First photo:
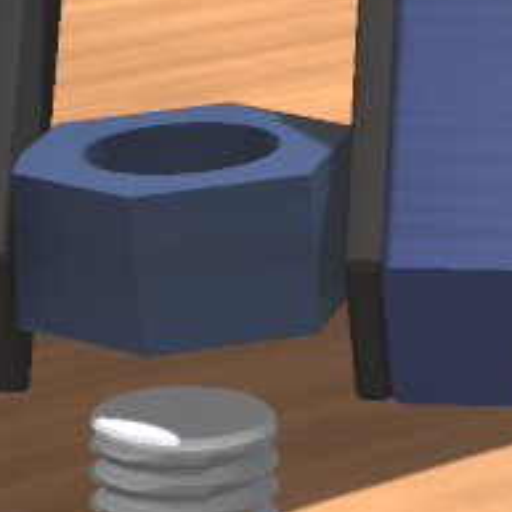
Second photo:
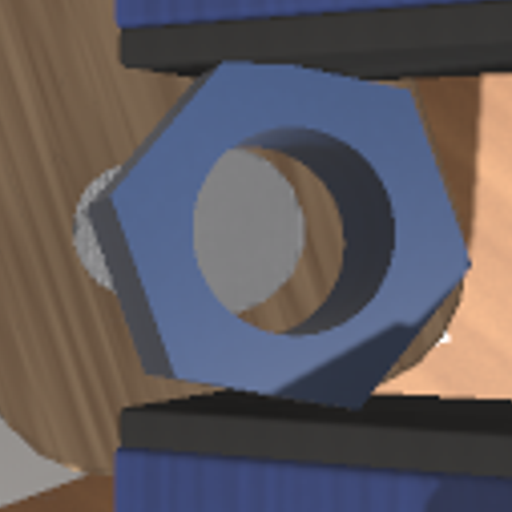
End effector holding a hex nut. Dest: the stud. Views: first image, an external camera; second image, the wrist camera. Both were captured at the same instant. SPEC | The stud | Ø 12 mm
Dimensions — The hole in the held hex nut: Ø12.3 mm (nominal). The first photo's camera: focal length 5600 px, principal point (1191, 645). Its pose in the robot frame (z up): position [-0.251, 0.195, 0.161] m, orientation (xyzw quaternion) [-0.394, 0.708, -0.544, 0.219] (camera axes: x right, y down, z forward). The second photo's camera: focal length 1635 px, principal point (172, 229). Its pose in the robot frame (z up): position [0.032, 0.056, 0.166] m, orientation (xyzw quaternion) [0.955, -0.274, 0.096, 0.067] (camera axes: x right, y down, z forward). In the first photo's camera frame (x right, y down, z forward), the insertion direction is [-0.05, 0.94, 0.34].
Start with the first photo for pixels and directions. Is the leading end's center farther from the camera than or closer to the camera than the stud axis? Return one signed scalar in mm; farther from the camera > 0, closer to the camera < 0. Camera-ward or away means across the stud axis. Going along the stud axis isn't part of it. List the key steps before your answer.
The first photo: leading end at (194, 306), stud at (183, 412)
The second photo: leading end at (252, 241), stud at (223, 229)
Let g be the gap along the axis, d the offset away from the first photo's camera, and s the offset to the right in the first photo
s ≈ 0.8 mm
In the first photo it looks 6.6 mm out along the axis: 0.95 g + 0.31 d = 6.6
In the second photo it looks 1.9 mm out along the axis: 0.23 g + 0.97 d + 0.1 s = 1.9
Solving: g = 6.9 mm, d = 0.2 mm
Answer: 0.2

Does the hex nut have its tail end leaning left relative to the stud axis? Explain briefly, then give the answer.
Leading end at (194, 306)
10 mm back along its center line: (181, 151)
If it were straight, that would be at (192, 151)
The difference has a component of 11.0 px left
At about 16.4 px/mm, that's 11.0 / 16.4 = 0.7 mm
Its tail end leans asin(0.7 / 10) = 4° that way, so its leading end points right
Answer: yes

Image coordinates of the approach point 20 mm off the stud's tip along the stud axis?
(178, 103)

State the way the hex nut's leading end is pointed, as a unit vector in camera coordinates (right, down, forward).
[0.02, 0.94, 0.35]

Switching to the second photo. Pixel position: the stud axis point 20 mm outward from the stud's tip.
(303, 229)

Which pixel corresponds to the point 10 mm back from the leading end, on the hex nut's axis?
(294, 231)

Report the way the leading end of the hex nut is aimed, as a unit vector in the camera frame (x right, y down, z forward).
[-0.20, 0.07, 0.98]

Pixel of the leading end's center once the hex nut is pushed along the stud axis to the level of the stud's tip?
(228, 240)

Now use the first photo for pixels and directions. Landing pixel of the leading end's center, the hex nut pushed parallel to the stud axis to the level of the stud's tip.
(196, 410)
